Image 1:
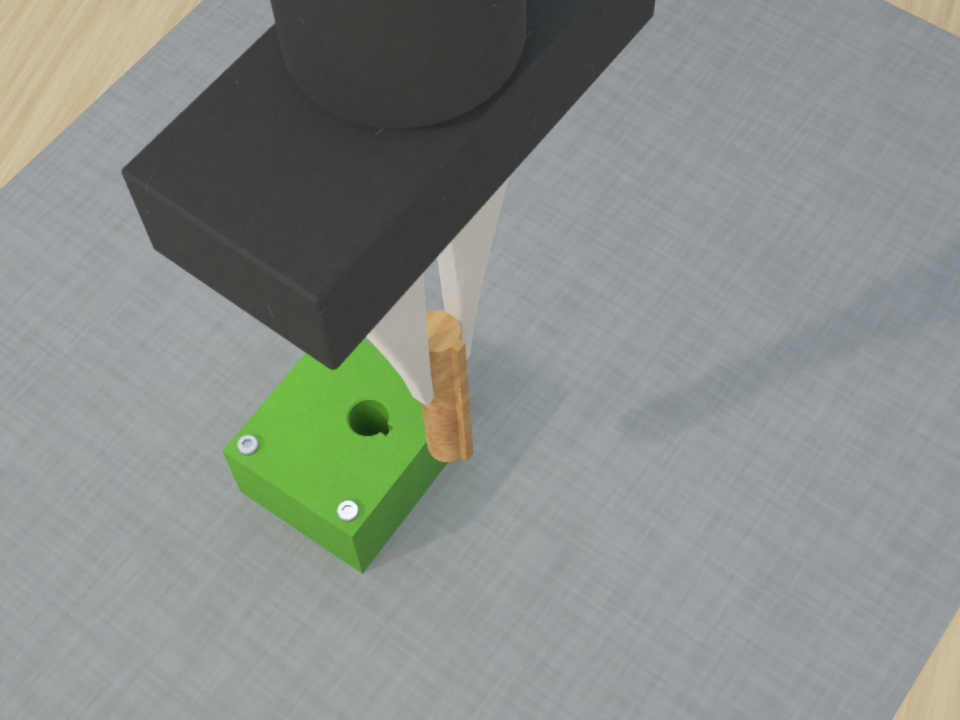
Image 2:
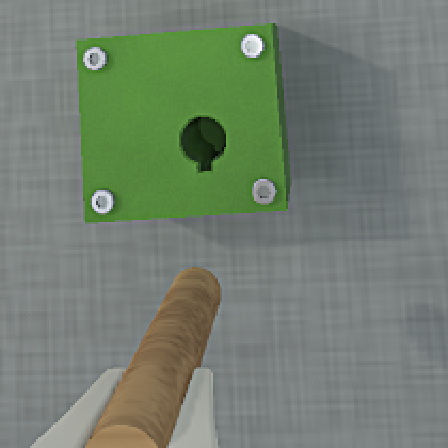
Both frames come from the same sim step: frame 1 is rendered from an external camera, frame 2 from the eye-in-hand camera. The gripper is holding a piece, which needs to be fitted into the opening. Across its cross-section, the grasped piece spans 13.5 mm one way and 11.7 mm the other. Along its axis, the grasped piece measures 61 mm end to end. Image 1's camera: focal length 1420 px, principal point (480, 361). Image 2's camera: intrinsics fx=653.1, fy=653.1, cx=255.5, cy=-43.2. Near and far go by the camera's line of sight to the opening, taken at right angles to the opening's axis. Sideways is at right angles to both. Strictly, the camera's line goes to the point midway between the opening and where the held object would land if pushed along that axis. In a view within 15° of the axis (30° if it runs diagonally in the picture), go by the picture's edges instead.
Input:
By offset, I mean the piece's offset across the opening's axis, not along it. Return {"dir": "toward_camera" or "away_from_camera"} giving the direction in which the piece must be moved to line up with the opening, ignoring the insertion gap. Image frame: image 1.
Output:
{"dir": "away_from_camera"}
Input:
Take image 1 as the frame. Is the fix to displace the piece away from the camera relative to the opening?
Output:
Yes
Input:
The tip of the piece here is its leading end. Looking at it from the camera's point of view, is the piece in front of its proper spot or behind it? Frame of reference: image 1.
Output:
front
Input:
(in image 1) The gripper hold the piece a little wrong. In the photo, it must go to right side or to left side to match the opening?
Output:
Left side
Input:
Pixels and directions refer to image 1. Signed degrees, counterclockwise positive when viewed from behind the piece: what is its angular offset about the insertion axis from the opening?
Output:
-2
